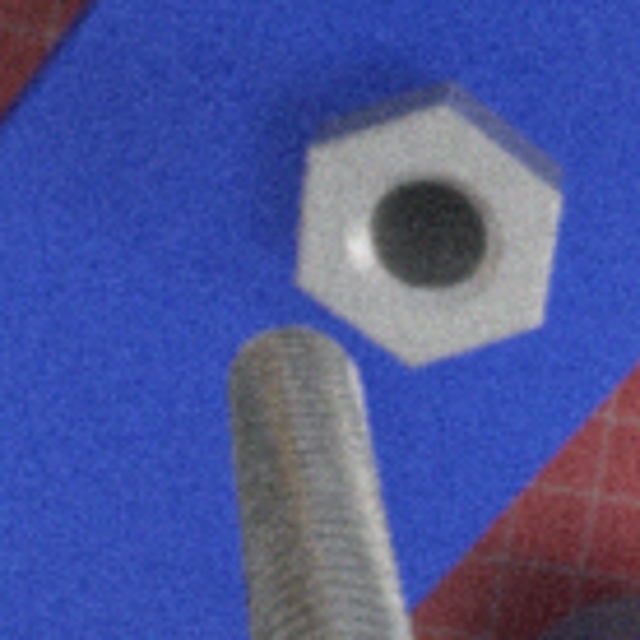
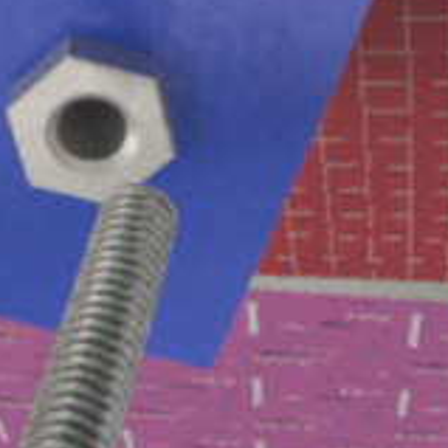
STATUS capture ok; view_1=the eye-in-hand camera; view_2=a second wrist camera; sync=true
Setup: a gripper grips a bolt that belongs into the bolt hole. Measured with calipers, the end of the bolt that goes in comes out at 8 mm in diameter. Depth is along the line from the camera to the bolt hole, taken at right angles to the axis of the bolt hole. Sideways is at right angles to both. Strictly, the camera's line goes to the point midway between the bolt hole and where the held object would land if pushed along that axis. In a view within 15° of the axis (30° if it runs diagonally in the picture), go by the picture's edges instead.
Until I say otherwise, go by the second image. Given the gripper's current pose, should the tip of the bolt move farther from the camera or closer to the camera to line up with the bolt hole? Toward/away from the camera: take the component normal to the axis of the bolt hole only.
farther
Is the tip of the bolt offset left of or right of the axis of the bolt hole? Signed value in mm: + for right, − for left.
5.6
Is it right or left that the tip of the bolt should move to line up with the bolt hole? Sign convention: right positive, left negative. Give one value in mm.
-5.6
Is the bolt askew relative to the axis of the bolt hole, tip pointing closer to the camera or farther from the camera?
closer
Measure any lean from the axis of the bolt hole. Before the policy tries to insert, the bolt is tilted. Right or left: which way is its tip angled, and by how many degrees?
Right, 10 degrees
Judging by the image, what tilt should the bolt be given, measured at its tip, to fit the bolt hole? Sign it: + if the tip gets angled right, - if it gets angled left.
-10°
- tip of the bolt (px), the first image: (291, 380)
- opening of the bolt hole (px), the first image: (426, 242)
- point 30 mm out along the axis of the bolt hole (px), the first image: (383, 425)
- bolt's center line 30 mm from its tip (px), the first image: (327, 618)
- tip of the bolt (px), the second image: (140, 212)
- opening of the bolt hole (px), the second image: (91, 135)
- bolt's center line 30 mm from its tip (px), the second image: (76, 422)
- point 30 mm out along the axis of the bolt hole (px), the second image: (81, 284)
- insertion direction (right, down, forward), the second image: [0.09, -0.64, 0.76]
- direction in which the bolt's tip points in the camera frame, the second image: [0.26, -0.69, 0.67]
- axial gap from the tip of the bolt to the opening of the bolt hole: 22.0 mm
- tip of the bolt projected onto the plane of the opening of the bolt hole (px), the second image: (140, 110)
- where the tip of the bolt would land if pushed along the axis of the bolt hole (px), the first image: (335, 251)
